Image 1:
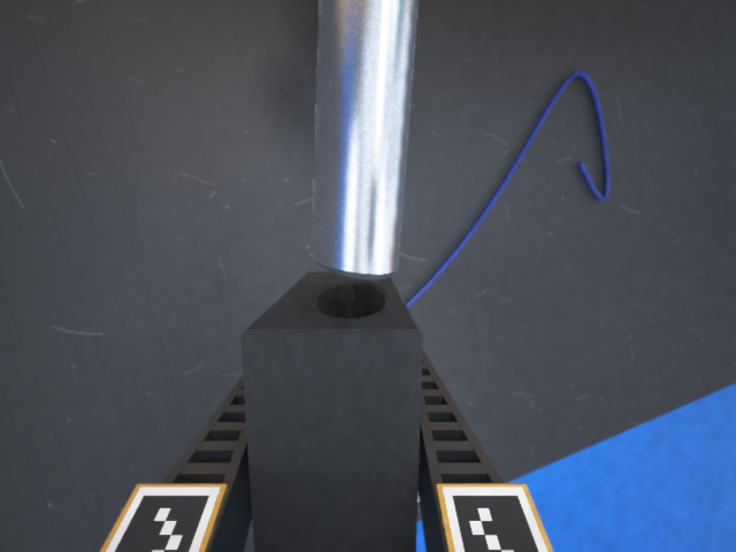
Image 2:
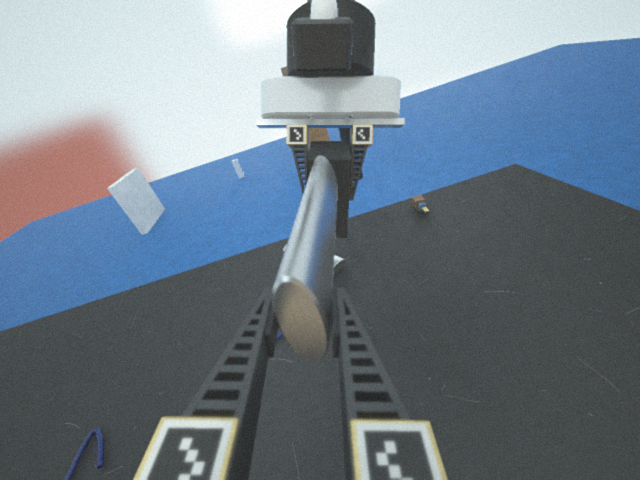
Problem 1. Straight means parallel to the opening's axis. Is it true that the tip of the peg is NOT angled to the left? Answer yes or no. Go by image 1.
no
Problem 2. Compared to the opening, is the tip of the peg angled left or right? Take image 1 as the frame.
Left.
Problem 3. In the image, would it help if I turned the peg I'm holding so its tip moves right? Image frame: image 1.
Yes
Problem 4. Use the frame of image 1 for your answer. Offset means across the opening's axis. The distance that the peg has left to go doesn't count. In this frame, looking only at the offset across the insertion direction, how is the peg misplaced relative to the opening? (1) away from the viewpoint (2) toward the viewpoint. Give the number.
2
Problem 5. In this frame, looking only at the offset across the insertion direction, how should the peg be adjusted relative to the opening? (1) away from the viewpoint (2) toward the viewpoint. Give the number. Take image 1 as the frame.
1
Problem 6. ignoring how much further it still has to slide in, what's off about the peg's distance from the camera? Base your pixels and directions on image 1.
it's too close
